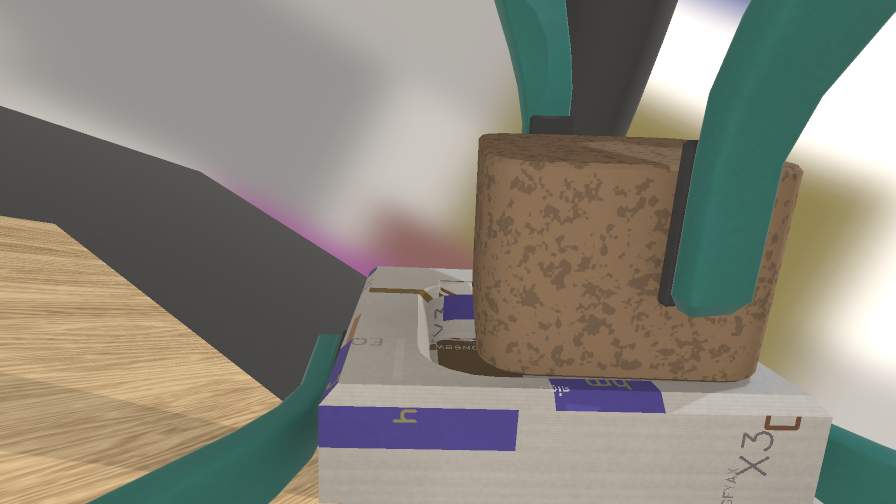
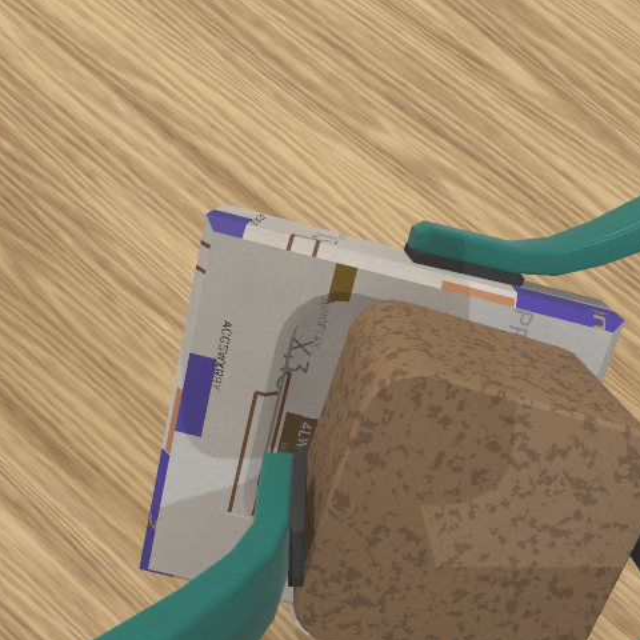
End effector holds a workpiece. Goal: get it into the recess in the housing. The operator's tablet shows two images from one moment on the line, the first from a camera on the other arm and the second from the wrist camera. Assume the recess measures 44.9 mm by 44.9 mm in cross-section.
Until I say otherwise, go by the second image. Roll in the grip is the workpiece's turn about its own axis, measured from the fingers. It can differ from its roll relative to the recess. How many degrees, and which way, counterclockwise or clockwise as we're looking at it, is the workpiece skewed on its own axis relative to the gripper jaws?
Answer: 15 degrees clockwise
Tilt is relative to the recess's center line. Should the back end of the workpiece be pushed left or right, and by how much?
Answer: Left, 5°
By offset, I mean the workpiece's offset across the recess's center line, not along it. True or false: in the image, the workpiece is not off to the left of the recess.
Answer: True
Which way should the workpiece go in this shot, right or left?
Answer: It should go left.
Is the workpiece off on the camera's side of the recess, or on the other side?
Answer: the camera's side
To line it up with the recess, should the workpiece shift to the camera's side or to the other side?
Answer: the other side
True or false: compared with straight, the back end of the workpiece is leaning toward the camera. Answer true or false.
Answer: false
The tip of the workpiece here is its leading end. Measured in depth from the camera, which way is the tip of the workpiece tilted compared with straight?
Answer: Toward the camera
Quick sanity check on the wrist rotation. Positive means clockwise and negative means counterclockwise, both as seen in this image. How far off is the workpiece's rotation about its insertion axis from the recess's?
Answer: 4°
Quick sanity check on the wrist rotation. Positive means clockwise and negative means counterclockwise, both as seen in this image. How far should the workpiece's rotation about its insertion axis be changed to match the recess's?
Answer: -4°
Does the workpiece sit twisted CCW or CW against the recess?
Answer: It sits twisted 4° CW.
